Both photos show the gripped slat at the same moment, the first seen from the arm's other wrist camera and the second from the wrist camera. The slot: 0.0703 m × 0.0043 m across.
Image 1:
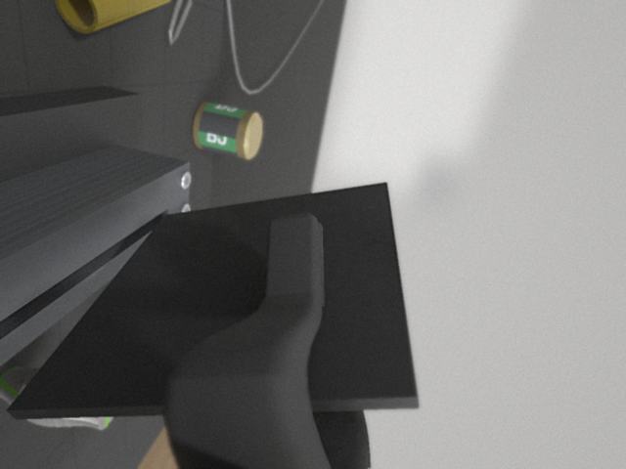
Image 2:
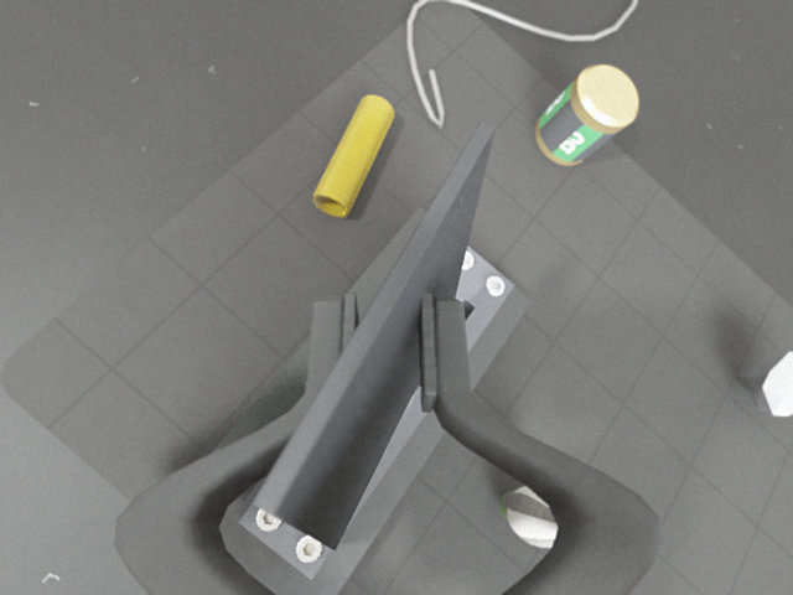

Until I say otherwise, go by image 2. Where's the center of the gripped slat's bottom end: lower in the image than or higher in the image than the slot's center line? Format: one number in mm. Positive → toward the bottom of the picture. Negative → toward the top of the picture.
7.3
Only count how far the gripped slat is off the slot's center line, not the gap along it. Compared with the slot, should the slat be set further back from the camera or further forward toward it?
Further back
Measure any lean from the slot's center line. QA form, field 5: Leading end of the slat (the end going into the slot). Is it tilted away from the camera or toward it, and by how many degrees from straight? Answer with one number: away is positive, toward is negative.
13°
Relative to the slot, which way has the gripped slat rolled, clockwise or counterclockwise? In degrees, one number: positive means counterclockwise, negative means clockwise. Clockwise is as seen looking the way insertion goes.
9
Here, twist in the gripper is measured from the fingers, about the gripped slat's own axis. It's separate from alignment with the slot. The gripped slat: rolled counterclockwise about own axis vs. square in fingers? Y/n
no
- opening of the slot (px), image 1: (101, 259)
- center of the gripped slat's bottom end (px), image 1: (110, 288)
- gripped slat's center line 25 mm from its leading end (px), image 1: (199, 278)
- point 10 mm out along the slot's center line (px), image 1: (134, 268)
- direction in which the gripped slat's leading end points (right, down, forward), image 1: [-0.97, 0.12, 0.21]
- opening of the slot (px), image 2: (407, 391)
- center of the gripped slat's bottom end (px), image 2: (394, 419)
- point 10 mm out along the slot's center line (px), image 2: (417, 389)
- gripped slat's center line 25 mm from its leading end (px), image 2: (396, 387)
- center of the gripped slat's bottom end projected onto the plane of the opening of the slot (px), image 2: (385, 419)
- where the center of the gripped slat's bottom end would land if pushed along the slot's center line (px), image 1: (74, 278)
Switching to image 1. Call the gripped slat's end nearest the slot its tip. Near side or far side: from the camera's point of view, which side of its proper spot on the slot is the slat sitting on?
Near side
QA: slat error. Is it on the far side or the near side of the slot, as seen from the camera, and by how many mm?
Near side, 8.1 mm
